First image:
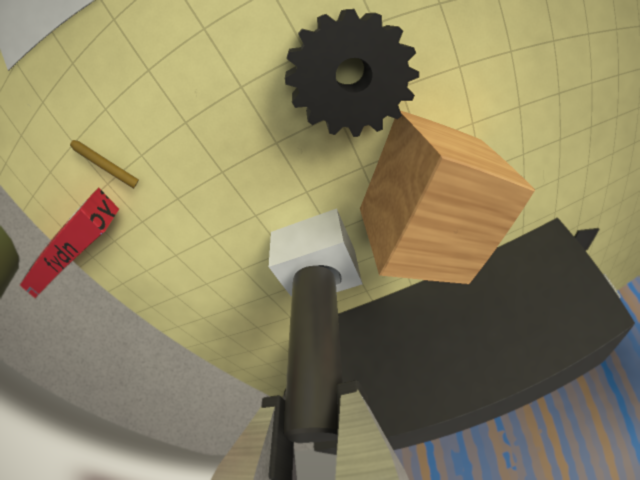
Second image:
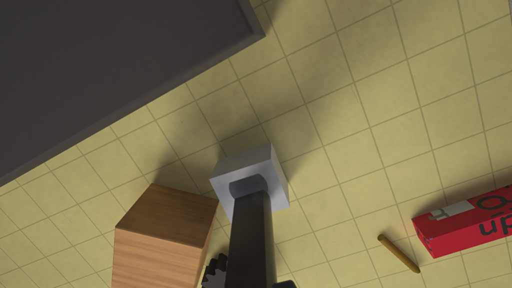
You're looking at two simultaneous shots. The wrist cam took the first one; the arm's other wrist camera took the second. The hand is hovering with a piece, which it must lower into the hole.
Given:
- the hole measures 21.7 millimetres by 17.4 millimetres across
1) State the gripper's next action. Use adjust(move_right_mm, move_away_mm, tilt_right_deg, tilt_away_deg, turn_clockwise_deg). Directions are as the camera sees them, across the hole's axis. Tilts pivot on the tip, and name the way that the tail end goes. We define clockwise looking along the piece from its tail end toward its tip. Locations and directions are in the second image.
adjust(-3.4, -5.1, -4, -3, 0)
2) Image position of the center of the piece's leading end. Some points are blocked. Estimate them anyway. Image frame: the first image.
[314, 279]
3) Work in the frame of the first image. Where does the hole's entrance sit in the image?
[319, 280]
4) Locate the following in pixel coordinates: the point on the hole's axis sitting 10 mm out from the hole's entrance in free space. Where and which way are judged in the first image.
[321, 296]
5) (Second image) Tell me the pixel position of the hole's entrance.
[248, 188]
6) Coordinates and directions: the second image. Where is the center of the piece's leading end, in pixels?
[252, 200]
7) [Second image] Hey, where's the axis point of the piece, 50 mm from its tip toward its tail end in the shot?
[251, 282]
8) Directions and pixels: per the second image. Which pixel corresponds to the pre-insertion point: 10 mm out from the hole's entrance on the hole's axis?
[246, 198]
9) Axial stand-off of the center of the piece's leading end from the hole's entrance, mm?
4 mm
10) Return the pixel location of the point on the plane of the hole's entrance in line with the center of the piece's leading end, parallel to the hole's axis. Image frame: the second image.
[253, 196]
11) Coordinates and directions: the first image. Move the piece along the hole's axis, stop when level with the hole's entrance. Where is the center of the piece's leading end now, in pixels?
[313, 273]
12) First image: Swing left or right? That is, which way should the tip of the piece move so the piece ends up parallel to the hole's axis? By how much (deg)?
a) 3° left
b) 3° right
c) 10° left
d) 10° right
a
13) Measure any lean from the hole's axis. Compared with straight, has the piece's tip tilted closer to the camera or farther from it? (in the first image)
Farther from the camera.
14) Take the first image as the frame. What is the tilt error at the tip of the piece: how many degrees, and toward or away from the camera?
4° away from the camera
